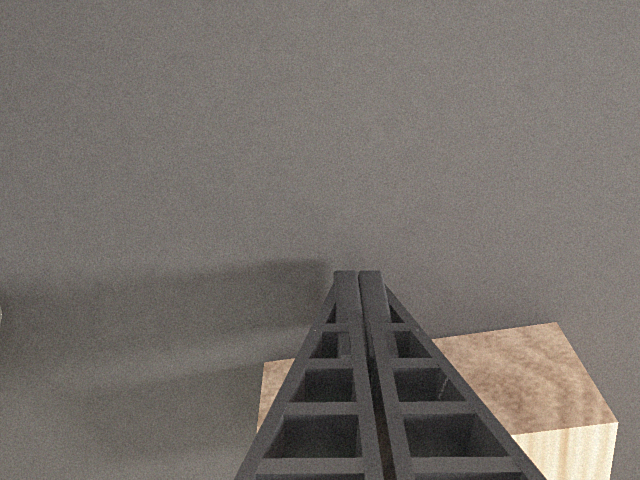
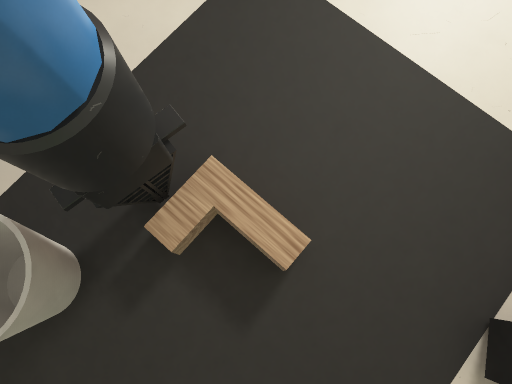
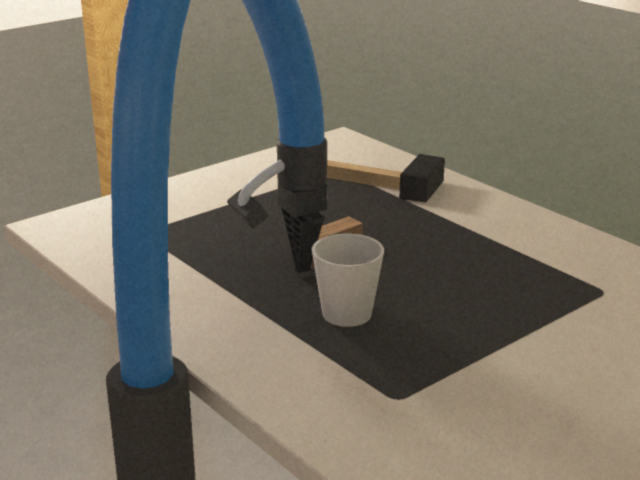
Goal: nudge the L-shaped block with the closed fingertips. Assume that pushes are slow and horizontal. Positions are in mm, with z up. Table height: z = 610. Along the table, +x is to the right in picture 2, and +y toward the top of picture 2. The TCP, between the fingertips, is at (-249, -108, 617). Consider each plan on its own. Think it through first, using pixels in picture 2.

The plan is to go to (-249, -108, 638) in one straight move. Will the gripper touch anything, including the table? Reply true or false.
Path of the gripper's tip: (158, 191) to (151, 185)
Height above the table: 7 mm to 28 mm
Nothing is in the way.
Answer: false

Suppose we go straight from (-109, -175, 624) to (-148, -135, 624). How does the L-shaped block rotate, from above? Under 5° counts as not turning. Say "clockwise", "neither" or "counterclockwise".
Center of mass: (227, 215)
Path: (326, 271) to (277, 220)
Looking along the push, its line passes 27 mm right of the center of mass.
Pushing on the right turns it counterclockwise.
Answer: counterclockwise
